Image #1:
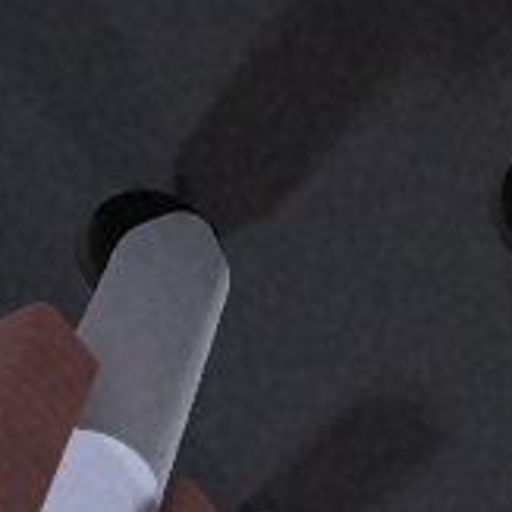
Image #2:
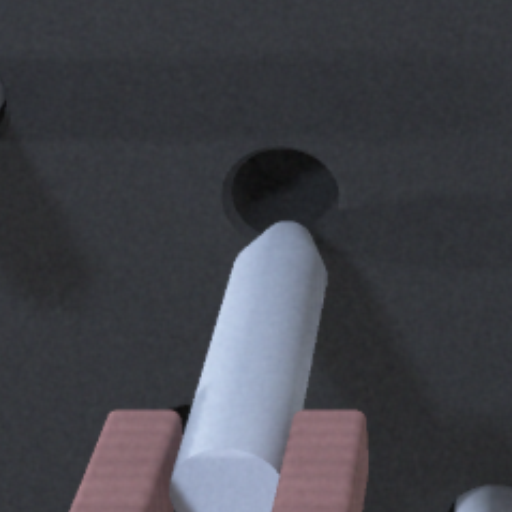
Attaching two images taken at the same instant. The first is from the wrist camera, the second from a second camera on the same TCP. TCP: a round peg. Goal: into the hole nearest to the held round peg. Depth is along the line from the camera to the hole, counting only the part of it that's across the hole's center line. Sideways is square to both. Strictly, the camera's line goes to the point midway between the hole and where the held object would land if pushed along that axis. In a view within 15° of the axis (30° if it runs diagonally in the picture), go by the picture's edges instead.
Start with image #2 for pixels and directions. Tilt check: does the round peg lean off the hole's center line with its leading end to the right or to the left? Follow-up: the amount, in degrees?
Left, 1 deg
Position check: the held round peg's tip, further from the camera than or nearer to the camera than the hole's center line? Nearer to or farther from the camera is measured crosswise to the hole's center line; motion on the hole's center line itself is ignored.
Further
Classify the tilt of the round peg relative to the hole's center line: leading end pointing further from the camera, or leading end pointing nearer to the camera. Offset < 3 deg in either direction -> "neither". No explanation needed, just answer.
neither
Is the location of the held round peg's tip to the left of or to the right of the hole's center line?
Right
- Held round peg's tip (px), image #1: (184, 238)
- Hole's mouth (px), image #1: (149, 253)
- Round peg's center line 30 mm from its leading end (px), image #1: (104, 442)
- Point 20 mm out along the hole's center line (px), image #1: (97, 382)
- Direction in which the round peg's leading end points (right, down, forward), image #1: [0.09, -0.56, 0.82]
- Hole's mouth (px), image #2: (284, 199)
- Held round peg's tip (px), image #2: (288, 241)
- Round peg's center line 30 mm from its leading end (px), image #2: (238, 446)
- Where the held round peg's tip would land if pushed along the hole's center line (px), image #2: (290, 233)
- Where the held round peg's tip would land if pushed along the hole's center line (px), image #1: (187, 230)
